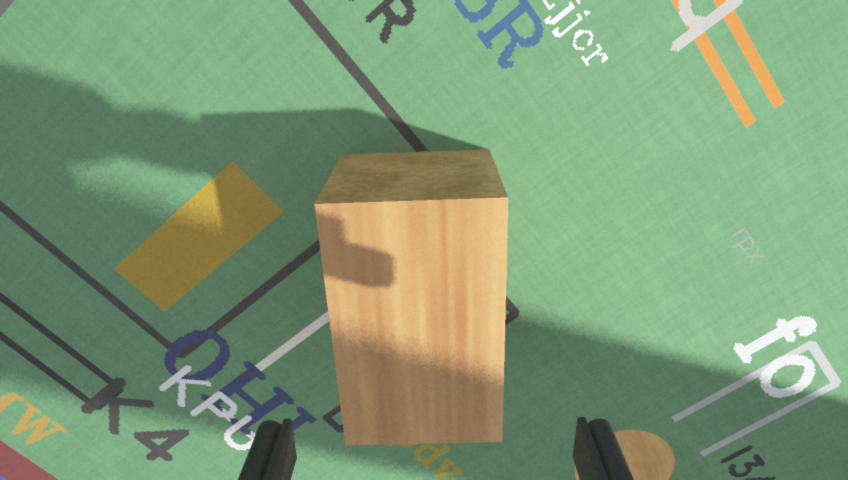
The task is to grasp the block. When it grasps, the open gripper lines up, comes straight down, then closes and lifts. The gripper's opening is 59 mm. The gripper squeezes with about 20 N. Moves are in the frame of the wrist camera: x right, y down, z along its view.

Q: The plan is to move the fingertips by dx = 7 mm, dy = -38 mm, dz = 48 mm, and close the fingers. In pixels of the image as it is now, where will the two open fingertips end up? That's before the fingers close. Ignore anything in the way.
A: (356, 252) and (554, 250)

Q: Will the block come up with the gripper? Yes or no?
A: No
